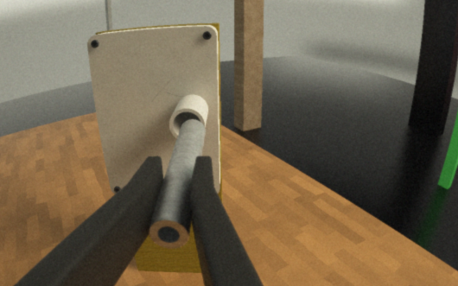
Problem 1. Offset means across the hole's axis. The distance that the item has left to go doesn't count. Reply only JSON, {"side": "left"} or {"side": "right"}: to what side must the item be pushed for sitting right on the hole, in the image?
{"side": "left"}
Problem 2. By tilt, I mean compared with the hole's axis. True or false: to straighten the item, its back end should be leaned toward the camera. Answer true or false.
true
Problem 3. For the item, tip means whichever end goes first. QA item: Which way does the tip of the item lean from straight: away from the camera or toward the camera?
The tip leans 3.0° toward the camera.
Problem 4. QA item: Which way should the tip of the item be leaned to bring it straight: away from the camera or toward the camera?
The tip should be leaned 3.0° away from the camera.
